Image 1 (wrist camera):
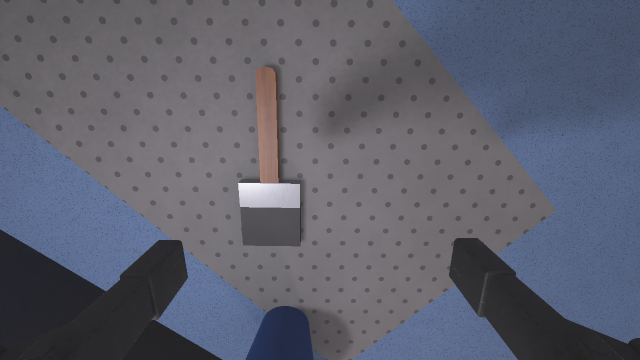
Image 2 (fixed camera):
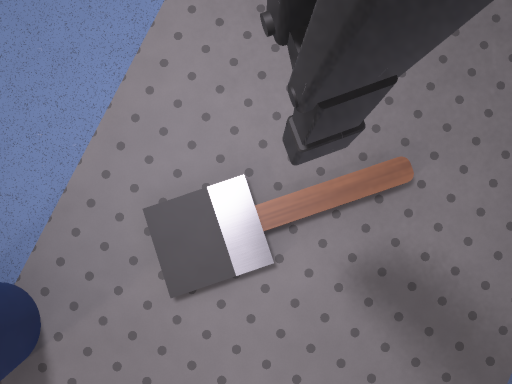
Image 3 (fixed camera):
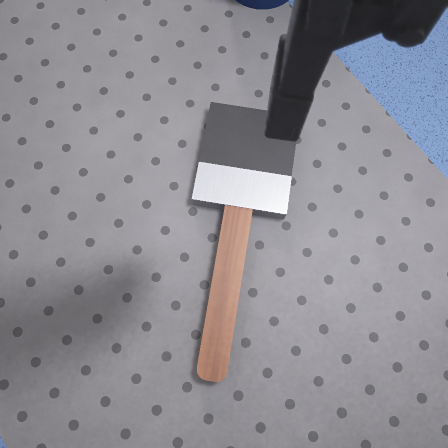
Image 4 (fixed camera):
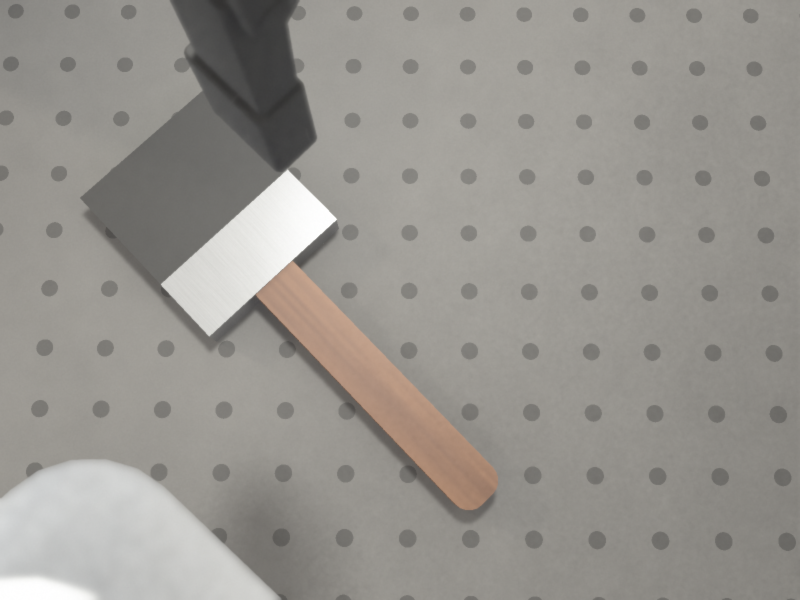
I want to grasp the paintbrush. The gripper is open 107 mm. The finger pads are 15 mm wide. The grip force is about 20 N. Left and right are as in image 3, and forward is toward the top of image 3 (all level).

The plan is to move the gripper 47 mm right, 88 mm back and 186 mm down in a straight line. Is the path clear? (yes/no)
no
